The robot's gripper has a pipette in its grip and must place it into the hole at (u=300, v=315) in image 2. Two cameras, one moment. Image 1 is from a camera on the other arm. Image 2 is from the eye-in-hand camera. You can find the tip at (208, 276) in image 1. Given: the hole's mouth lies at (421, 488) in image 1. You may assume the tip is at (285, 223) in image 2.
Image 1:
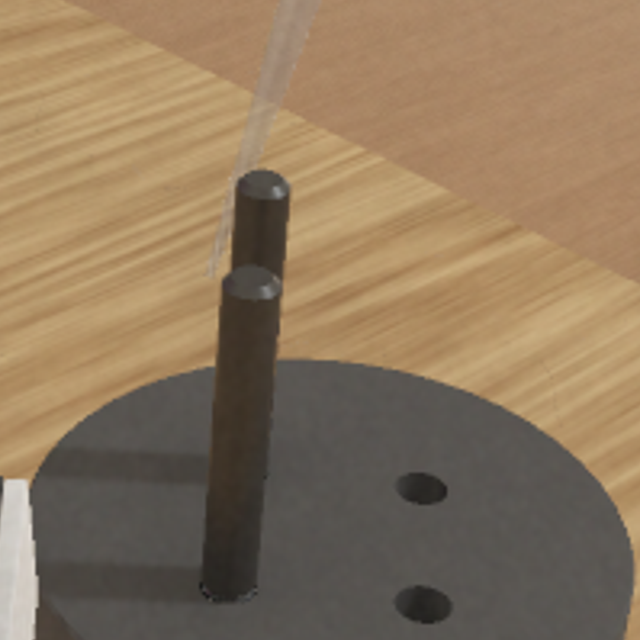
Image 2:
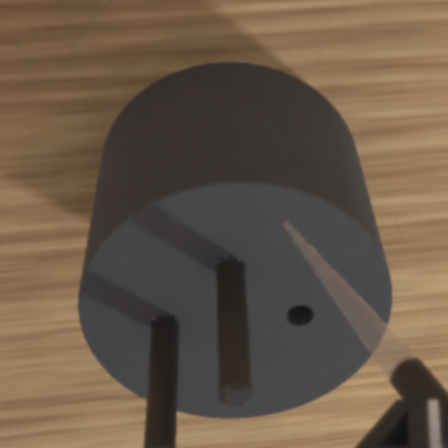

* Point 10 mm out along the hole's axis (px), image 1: (429, 424)
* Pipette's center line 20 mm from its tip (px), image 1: (253, 140)
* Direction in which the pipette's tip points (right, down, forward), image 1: [-0.30, 0.93, 0.22]
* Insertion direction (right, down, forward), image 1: [-0.06, 0.88, 0.47]
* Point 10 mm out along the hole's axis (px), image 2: (303, 342)
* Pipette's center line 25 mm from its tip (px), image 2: (339, 289)
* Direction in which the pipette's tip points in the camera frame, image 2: [-0.49, -0.55, 0.68]
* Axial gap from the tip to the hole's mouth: 14.5 mm
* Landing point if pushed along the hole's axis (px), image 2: (280, 186)
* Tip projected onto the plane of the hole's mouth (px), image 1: (203, 366)
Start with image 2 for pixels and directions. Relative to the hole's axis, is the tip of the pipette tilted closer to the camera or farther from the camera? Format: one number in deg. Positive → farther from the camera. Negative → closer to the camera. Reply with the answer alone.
-1
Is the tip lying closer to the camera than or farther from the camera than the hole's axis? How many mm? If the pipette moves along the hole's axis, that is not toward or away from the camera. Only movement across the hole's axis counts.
38.9 mm closer
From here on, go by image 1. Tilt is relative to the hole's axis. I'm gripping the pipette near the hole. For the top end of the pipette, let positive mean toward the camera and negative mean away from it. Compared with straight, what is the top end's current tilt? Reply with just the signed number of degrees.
-15
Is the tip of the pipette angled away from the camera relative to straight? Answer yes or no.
no
